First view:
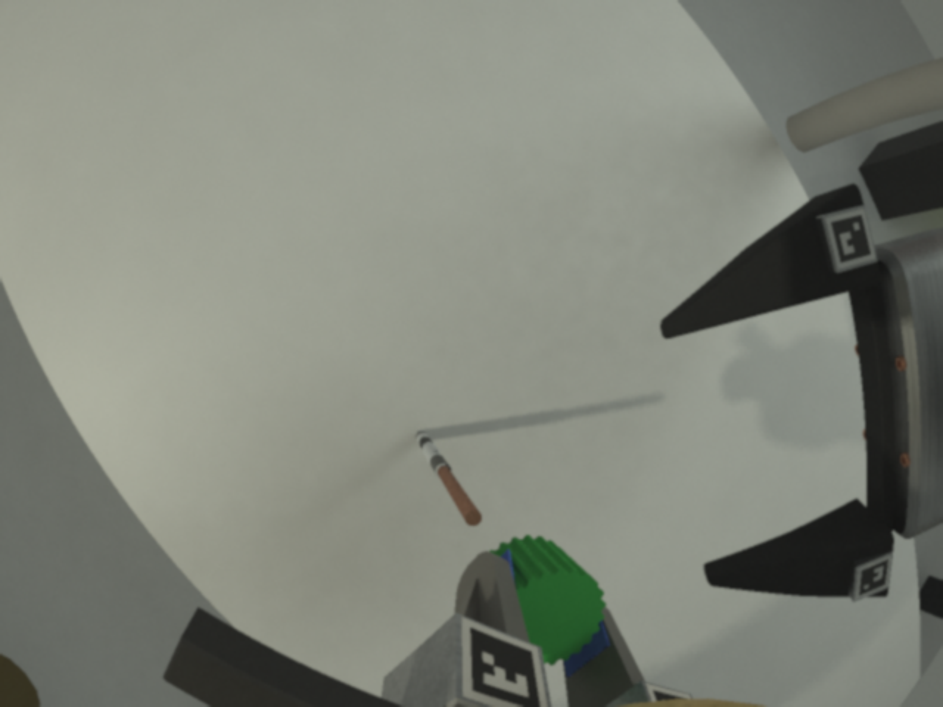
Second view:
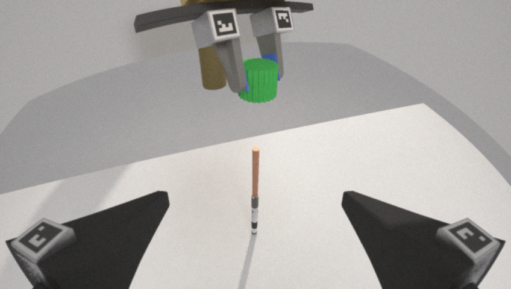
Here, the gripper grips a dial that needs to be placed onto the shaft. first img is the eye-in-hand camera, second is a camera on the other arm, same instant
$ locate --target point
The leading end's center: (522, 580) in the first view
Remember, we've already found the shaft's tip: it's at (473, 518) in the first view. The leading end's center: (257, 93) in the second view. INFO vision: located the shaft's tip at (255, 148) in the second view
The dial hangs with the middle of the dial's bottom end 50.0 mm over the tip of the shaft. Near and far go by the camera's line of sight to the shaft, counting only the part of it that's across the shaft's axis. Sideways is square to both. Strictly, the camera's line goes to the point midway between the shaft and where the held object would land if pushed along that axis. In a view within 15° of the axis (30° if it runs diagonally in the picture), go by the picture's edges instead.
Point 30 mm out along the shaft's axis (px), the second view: (256, 117)
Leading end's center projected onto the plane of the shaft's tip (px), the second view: (256, 149)
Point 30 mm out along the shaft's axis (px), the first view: (496, 552)
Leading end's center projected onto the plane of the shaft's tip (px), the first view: (477, 516)
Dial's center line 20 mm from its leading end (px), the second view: (257, 65)
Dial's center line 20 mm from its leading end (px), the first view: (551, 618)
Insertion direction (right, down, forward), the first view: [-0.21, -0.01, 0.98]
